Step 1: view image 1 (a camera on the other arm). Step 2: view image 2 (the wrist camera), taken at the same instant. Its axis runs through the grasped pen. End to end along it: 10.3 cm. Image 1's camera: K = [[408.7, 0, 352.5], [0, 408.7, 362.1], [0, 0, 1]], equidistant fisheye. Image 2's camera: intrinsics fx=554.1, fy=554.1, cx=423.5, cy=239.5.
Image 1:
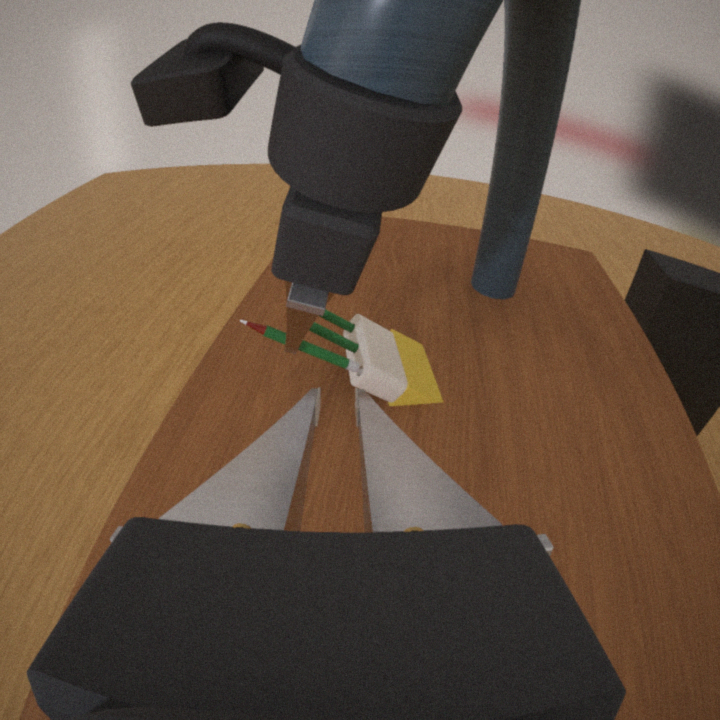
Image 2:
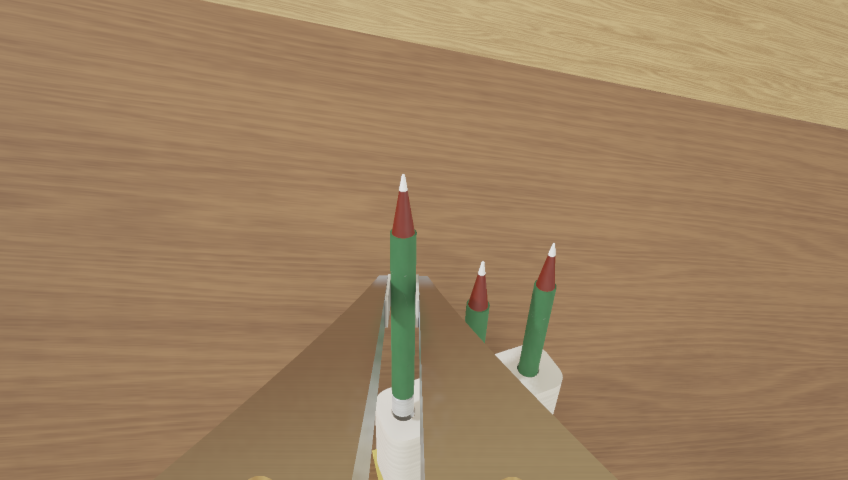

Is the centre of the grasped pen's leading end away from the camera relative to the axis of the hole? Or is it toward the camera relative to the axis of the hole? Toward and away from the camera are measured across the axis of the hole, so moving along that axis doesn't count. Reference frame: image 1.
toward

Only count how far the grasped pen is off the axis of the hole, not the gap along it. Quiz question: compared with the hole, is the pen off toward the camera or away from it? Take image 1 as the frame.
Toward it

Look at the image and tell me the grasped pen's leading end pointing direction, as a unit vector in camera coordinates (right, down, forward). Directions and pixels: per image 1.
[0.85, 0.35, 0.39]

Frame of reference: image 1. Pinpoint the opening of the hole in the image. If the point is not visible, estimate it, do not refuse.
(359, 371)

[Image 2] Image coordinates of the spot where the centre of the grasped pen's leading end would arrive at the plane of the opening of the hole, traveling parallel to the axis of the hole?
(402, 416)

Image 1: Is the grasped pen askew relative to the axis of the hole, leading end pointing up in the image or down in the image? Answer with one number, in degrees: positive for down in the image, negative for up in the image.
-3.2

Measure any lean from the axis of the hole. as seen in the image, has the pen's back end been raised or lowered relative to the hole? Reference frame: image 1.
it's been lowered.

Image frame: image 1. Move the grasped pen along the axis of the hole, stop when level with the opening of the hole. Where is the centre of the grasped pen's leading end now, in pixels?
(361, 370)

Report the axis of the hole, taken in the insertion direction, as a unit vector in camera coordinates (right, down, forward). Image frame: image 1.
[0.80, 0.39, 0.46]

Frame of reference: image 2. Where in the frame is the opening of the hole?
(403, 410)

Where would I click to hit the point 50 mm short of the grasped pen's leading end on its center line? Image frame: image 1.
(302, 345)

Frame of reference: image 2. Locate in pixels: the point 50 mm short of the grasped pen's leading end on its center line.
(403, 311)

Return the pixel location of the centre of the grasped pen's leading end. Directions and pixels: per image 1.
(357, 368)

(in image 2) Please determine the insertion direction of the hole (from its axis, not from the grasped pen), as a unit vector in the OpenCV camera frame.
[-0.03, 0.80, 0.59]

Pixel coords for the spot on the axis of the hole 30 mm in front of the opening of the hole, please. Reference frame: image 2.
(403, 361)

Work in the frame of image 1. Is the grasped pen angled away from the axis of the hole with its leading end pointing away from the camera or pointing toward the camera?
toward

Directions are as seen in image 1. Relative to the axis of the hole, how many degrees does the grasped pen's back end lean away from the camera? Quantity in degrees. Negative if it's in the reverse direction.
4.3

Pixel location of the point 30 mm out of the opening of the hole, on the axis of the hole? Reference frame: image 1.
(329, 356)

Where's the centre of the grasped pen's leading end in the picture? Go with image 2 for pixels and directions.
(402, 409)
